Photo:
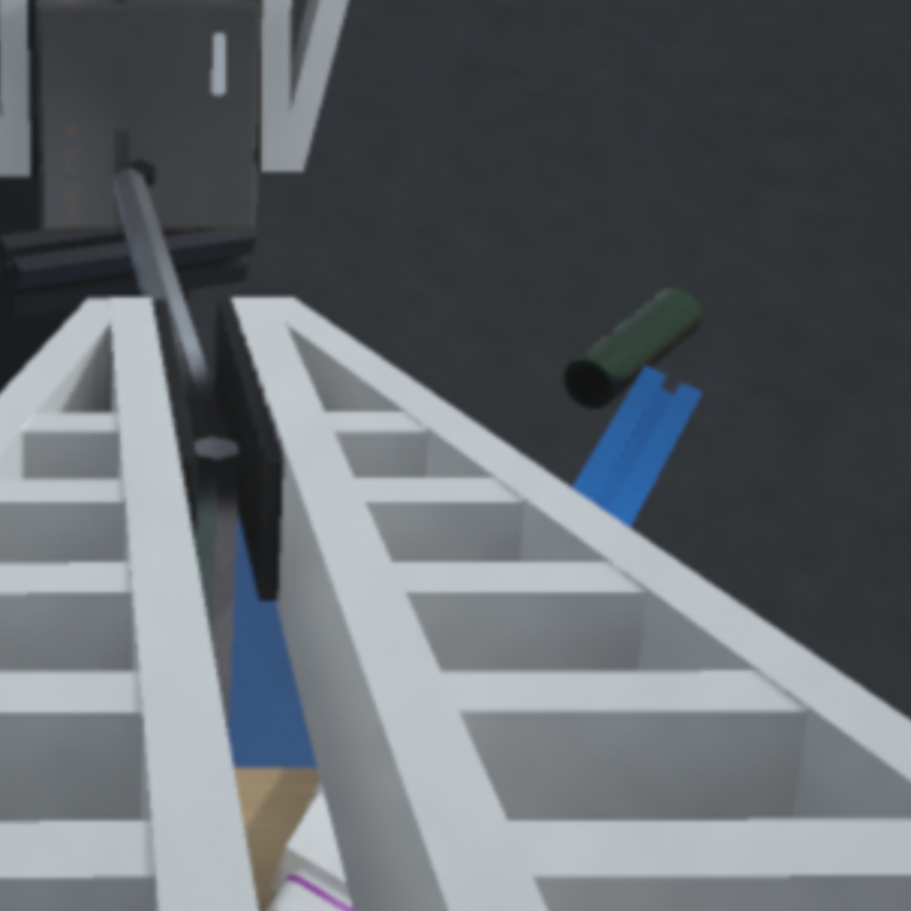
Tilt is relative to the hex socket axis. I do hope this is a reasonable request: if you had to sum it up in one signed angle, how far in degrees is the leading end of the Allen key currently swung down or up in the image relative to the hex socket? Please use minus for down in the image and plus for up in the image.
+2°
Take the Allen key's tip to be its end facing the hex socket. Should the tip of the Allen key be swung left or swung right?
It should be swung right.
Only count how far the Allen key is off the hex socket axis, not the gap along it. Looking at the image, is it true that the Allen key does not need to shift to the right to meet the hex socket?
No
